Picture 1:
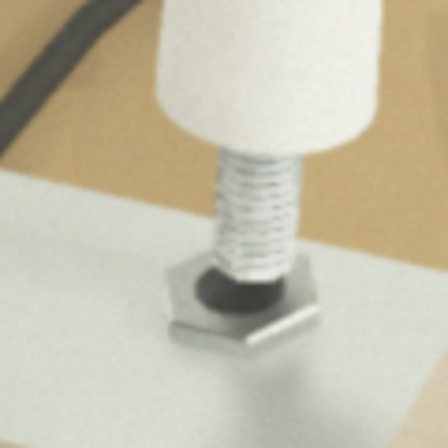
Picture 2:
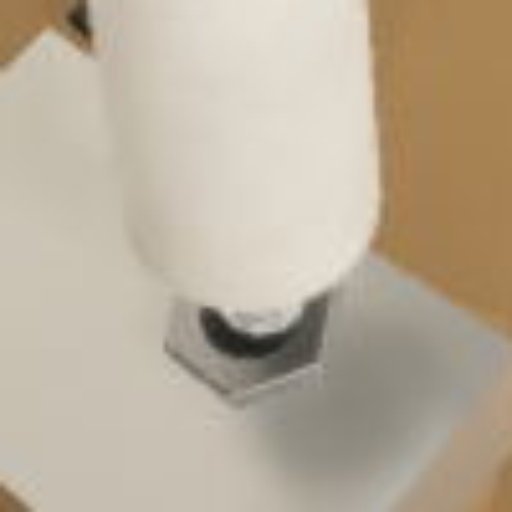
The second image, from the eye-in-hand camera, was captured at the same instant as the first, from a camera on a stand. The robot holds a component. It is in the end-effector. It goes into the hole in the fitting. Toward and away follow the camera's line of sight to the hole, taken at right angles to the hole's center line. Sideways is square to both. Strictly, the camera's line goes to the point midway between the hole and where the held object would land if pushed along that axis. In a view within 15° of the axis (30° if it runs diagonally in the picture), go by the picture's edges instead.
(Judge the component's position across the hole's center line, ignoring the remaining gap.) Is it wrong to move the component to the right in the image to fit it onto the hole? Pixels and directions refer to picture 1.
Yes
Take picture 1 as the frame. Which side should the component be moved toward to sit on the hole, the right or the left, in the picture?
left
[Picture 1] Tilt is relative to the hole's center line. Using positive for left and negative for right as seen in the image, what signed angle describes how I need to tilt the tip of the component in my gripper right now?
-8°
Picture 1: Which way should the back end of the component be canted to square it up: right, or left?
It should be canted left.
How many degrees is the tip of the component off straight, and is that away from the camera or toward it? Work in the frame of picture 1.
3°, toward the camera
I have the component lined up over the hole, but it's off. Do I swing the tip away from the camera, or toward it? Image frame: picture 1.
Away from the camera.
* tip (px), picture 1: (252, 259)
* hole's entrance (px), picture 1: (239, 287)
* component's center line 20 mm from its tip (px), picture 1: (264, 114)
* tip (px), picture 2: (261, 295)
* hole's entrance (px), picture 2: (249, 313)
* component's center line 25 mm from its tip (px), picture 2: (248, 183)
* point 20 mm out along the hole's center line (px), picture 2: (210, 233)
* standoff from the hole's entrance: 0.0033 m
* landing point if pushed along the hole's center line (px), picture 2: (267, 307)
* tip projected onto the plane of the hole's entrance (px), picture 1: (254, 281)
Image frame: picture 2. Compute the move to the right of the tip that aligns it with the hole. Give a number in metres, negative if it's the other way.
-0.0020
